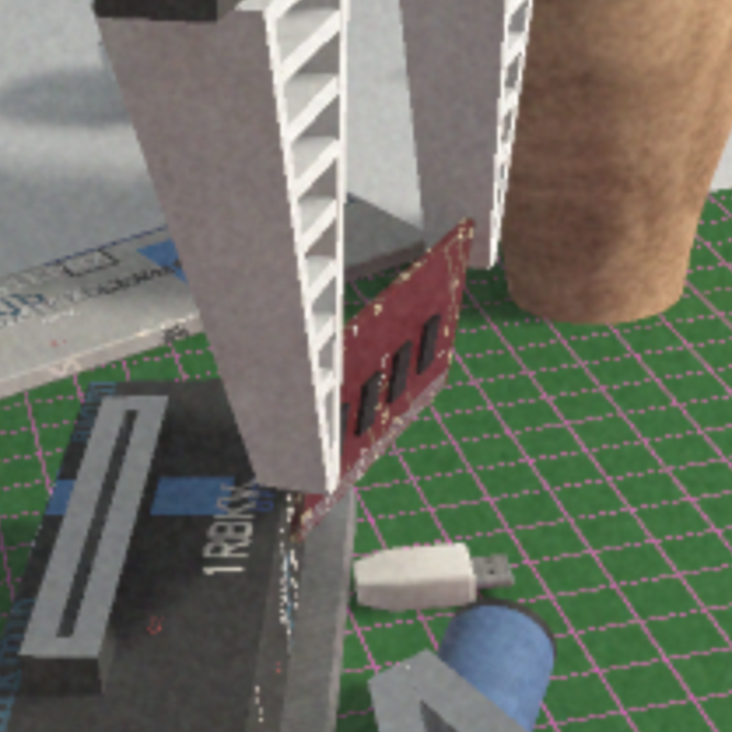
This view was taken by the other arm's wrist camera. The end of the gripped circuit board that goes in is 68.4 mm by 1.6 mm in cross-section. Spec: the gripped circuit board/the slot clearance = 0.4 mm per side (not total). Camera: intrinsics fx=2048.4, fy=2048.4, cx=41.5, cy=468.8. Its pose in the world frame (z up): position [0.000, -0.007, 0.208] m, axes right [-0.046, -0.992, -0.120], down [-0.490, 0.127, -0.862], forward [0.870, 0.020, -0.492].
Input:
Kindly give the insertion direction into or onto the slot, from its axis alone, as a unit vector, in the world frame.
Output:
[0.00, 0.00, -1.00]
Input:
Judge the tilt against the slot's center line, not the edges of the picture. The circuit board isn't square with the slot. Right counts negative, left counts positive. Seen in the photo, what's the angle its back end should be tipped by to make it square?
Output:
11°
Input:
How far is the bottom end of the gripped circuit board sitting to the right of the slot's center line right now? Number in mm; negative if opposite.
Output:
+43.6
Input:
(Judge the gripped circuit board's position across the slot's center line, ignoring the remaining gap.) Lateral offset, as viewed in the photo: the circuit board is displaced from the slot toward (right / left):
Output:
Right
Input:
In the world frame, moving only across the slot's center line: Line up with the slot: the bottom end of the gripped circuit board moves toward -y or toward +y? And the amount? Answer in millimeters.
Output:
+y, 43.4 mm
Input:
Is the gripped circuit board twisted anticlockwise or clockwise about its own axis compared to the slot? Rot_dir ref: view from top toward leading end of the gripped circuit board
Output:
Clockwise
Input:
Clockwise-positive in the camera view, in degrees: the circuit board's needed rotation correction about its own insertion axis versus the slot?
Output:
-17°
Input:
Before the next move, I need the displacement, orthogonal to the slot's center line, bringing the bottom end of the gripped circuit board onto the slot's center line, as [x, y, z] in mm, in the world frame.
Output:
[4.2, 43.4, 0.0]
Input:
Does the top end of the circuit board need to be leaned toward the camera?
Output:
Yes
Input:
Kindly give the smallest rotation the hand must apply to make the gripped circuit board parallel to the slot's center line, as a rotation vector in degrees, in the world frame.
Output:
[-11, -3, 0]
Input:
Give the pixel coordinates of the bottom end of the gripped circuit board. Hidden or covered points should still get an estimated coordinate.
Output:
[373, 457]
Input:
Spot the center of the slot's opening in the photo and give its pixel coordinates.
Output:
[100, 513]
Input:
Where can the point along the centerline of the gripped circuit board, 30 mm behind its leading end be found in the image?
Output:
[402, 277]
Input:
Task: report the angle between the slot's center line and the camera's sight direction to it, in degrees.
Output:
59°
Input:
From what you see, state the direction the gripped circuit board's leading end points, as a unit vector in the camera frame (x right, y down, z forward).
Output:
[-0.07, 0.89, 0.45]
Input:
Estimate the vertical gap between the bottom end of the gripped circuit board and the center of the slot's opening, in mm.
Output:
6.4 mm
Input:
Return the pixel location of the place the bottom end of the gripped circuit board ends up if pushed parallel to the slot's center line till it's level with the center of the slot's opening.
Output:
[375, 492]
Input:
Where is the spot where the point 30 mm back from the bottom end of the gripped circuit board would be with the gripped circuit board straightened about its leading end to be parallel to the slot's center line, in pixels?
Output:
[365, 282]
